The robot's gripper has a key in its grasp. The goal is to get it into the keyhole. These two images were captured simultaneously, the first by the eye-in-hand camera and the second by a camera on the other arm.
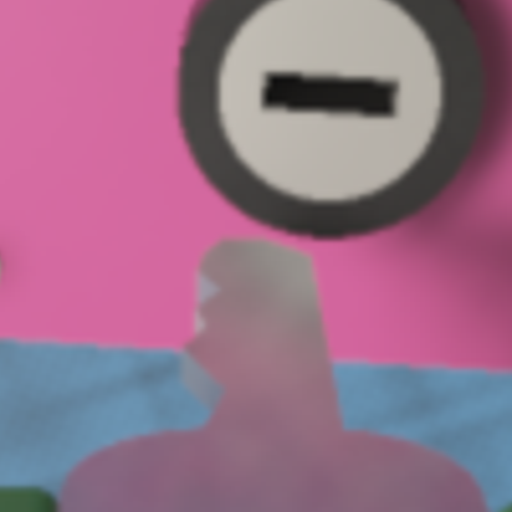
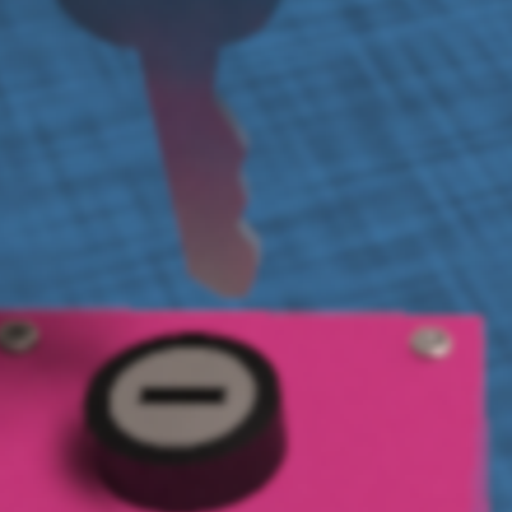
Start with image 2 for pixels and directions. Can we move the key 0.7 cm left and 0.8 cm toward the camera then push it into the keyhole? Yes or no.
No. Swing the key's tail end 3° right, pivoting on its tip. Turn it 2° clockwise, as seen from its tail end. Then make that move, and push it straight in.
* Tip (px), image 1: (241, 253)
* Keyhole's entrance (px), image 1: (329, 94)
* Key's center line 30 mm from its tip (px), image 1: (265, 462)
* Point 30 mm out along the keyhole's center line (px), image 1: (341, 248)
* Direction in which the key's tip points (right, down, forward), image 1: [-0.05, -0.38, 0.92]
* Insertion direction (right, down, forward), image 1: [0.01, -0.36, 0.93]
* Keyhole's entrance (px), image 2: (182, 396)
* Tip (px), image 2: (236, 290)
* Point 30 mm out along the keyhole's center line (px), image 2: (139, 153)
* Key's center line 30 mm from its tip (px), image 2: (182, 33)
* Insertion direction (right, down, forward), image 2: [-0.03, 0.68, 0.74]
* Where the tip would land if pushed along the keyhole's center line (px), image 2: (243, 337)
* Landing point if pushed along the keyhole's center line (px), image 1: (243, 221)
